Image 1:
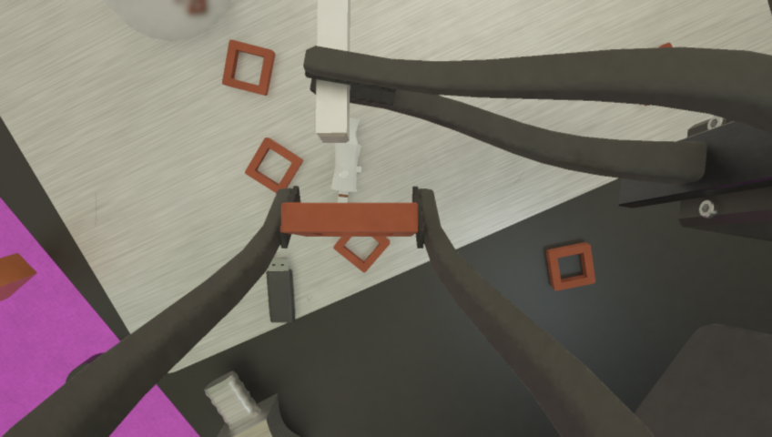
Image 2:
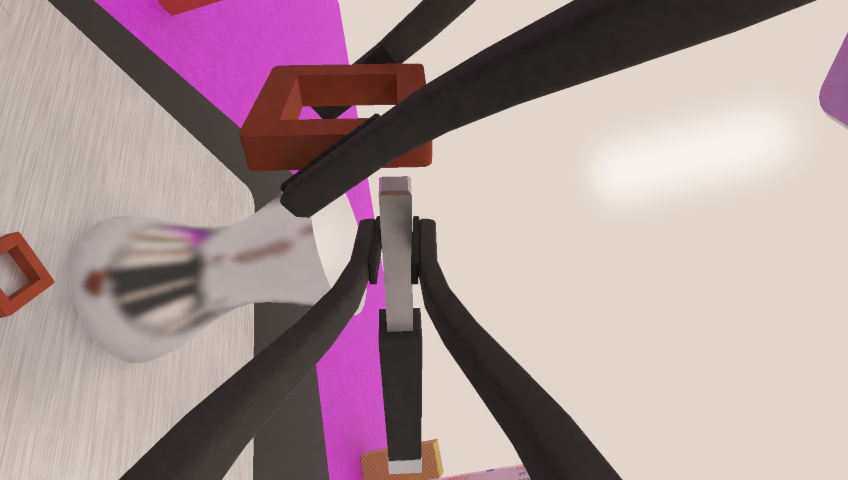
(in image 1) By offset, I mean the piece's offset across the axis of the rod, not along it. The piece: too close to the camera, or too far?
Too far
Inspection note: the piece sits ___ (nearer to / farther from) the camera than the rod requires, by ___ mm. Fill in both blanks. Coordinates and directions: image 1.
Farther from, 8 mm
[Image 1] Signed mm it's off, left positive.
-5 mm
